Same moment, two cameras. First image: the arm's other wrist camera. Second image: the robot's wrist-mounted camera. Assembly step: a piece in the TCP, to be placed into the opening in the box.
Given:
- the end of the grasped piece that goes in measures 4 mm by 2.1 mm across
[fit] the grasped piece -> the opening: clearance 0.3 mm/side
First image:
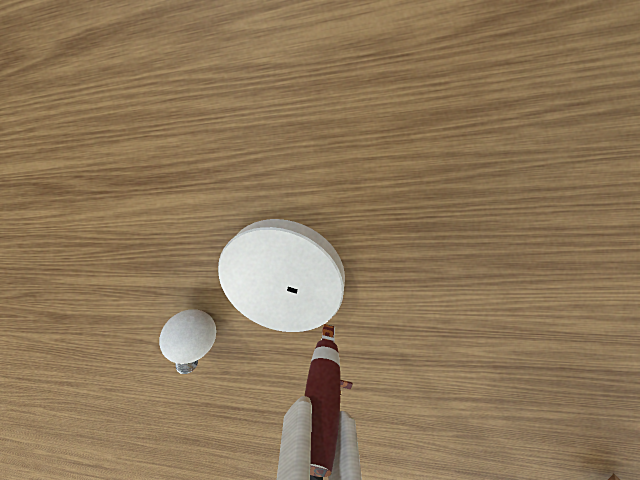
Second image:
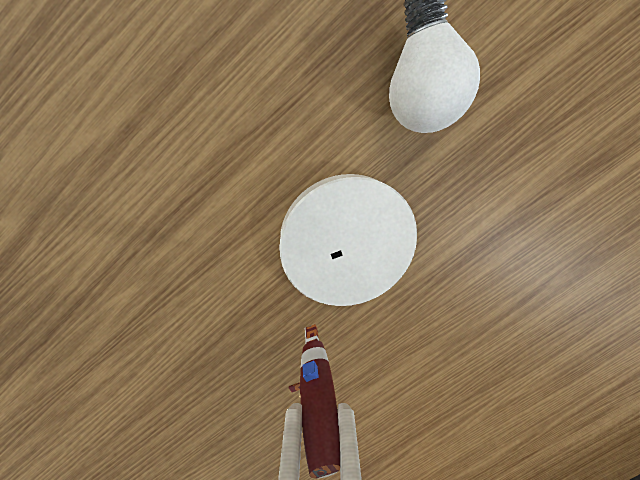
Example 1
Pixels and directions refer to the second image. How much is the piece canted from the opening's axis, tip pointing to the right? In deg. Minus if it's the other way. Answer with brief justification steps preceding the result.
Tip at (311, 327)
30 mm back along its center line: (320, 423)
If it were straight, that would be at (323, 418)
The difference has a component of 4.8 px to the left
At about 4.2 px/mm, that's 4.8 / 4.2 = 1.1 mm
Its rear end leans asin(1.1 / 30) = 2° that way, so its tip points to the right
Final answer: 2

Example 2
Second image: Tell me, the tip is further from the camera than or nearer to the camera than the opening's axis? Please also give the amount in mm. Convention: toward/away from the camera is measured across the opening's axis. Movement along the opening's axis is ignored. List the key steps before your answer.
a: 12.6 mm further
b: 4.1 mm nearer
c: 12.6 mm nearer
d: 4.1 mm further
The second image: tip at (311, 327), opening at (336, 254)
The first image: tip at (329, 327), opening at (292, 290)
Let g be the gap along the axis, d the offset away from the second image's camera, and s the offset to the right in the second image
s ≈ -16.8 mm
In the second image it looks 19.8 mm out along the axis: 0.48 g + 0.86 d + 0.15 s = 19.8
In the first image it looks 7.1 mm out along the axis: 0.68 g - 0.73 d = 7.1
Solving: g = 24.0 mm, d = 12.6 mm
Final answer: a

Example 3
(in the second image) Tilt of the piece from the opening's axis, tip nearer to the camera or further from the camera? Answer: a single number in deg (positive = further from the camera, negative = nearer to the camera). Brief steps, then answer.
If it were straight, the piece would be seen about 43° from end-on
It's seen about 46° from end-on
Its rear end leans 46 - 43 = 3° further from the camera, so its tip points nearer to the camera
Final answer: -3
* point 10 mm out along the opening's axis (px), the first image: (286, 305)
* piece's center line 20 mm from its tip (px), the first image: (323, 382)
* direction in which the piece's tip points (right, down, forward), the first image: [0.11, -0.41, 0.91]
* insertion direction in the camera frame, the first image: [0.16, -0.44, 0.88]
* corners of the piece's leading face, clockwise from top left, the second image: (304, 327), (315, 323), (317, 327), (306, 331)
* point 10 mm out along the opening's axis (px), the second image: (341, 266)
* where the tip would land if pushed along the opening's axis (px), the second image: (305, 289)
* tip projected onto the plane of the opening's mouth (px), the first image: (336, 284)

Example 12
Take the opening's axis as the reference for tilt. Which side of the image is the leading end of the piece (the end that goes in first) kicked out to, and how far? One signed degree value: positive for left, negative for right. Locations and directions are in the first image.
3°

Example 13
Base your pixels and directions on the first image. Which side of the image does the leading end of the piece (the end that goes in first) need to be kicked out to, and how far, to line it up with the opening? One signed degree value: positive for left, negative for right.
-3°
